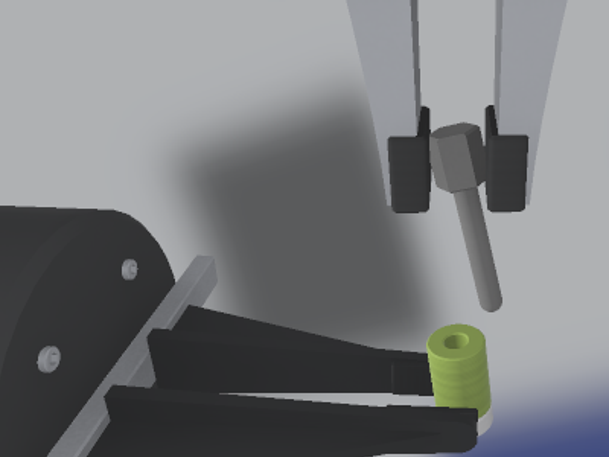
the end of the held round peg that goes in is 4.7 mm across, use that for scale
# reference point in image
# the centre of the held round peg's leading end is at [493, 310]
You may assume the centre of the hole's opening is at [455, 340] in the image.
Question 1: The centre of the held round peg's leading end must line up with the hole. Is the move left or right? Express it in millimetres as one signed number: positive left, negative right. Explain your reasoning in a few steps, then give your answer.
Tip at [493, 310], hole at [455, 340]
Gap along the axis ≈ 10.7 mm
Pushed straight in, it lands at [496, 351]
Its miss has a component of 39.7 px right
Scale that way ≈ 4.61 px/mm
Offset = 39.7 / 4.61 = 8.6 mm
So: 8.6
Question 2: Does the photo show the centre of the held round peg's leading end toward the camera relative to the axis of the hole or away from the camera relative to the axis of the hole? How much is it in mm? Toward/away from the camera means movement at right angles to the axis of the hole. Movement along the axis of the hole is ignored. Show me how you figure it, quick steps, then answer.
Tip at [493, 310], hole at [455, 340]
Gap along the axis ≈ 10.7 mm
Pushed straight in, it lands at [496, 351]
Its miss has a component of 15.3 px toward the camera
Scale that way ≈ 2.87 px/mm
Offset = 15.3 / 2.87 = 5.3 mm
So: 5.3 mm toward
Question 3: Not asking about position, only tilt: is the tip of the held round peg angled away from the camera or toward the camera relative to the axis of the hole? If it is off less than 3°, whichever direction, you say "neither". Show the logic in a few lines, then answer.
If it were straight, the held round peg would be seen about 55° from end-on
It's seen about 59° from end-on
Its tail end leans 59 - 55 = 4° away from the camera, so its tip points toward the camera
So: toward
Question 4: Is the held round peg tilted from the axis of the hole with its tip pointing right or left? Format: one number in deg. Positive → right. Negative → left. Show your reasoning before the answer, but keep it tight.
Tip at [493, 310]
30 mm back along its center line: [461, 174]
If it were straight, that would be at [480, 175]
The difference has a component of 18.7 px left
At about 5.4 px/mm, that's 18.7 / 5.4 = 3.5 mm
Its tail end leans asin(3.5 / 30) = 7° that way, so its tip points right
So: 7
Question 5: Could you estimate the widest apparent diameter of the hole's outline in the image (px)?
24
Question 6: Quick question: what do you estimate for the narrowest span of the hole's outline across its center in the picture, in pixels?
15
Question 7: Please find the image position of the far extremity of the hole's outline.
[455, 333]
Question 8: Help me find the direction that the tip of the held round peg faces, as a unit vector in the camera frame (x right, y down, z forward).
[0.23, 0.89, 0.39]
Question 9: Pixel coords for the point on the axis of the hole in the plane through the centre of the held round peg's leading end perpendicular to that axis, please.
[450, 300]
